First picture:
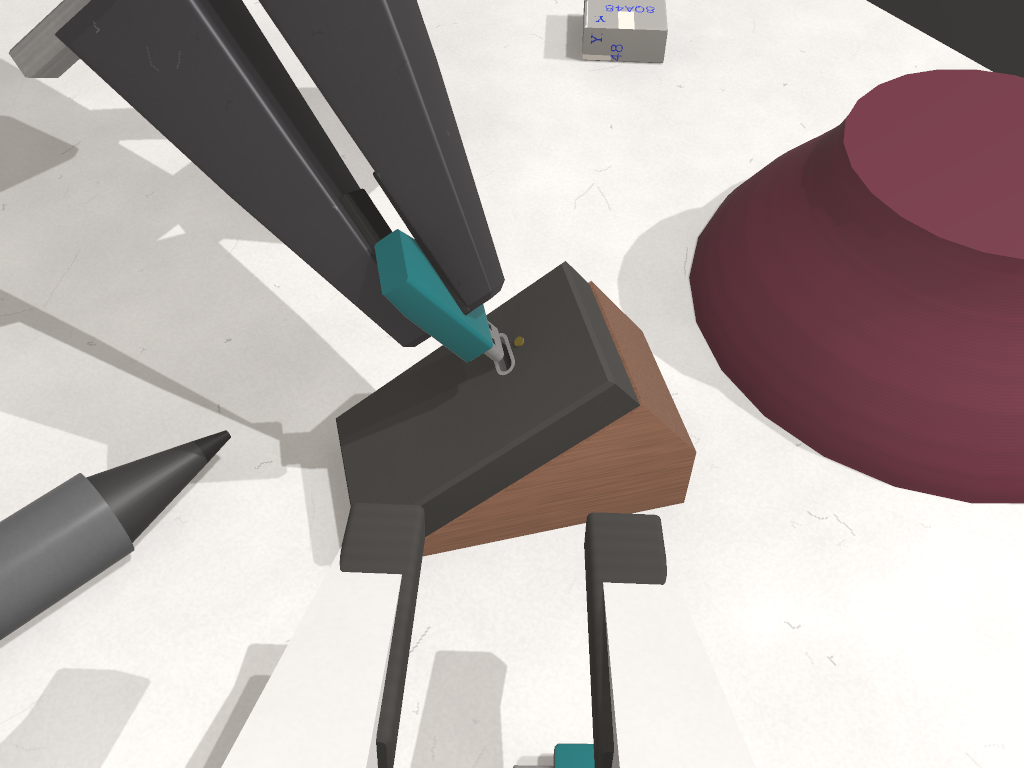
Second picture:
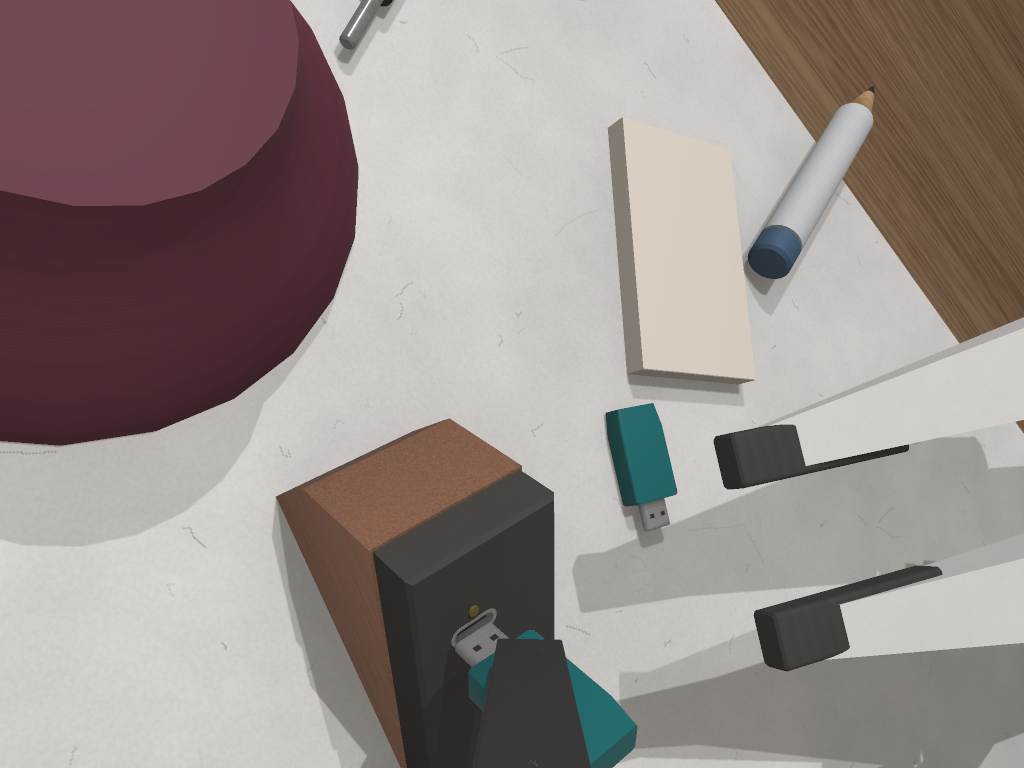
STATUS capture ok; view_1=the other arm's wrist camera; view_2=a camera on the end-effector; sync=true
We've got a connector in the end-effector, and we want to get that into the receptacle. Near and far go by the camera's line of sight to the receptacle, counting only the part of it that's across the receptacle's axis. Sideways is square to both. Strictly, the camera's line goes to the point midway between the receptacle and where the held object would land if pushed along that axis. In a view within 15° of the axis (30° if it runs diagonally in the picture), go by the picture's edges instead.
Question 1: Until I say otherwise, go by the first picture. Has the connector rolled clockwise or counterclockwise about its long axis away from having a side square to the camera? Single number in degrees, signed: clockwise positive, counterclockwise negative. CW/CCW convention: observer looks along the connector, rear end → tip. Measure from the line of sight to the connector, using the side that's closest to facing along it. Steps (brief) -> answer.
Across its tip, its midline runs from (490, 348) to (501, 341)
Square to the camera, that would run from (492, 350) to (500, 339)
So it's rolled about 28° clockwise
Final answer: 28
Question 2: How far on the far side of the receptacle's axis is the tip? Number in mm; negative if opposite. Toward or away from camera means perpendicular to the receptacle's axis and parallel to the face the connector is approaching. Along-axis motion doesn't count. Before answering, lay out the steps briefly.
The first picture: tip at (496, 345), receptacle at (502, 353)
The second picture: tip at (473, 636), receptacle at (474, 627)
Let g be the gap along the axis, d the offset away from the first picture's camera, and s the offset downward in the first picture
s ≈ -0.6 mm
In the first picture it looks 1.9 mm out along the axis: 0.72 g + 0.7 d = 1.9
In the second picture it looks 1.2 mm across the axis (down is positive): 1.0 d + 0.05 s = 1.2
Solving: g = 1.4 mm, d = 1.2 mm
Final answer: 1.2
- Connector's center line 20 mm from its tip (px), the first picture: (431, 293)
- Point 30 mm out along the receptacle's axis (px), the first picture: (401, 275)
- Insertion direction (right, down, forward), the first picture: [0.56, 0.42, 0.71]
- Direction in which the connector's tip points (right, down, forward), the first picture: [0.56, 0.42, 0.71]
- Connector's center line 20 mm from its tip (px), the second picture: (554, 711)
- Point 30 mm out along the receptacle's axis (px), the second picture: (601, 743)
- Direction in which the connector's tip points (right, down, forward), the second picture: [-0.66, -0.37, 0.65]
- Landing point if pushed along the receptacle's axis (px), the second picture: (468, 631)
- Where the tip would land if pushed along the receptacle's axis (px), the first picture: (500, 348)
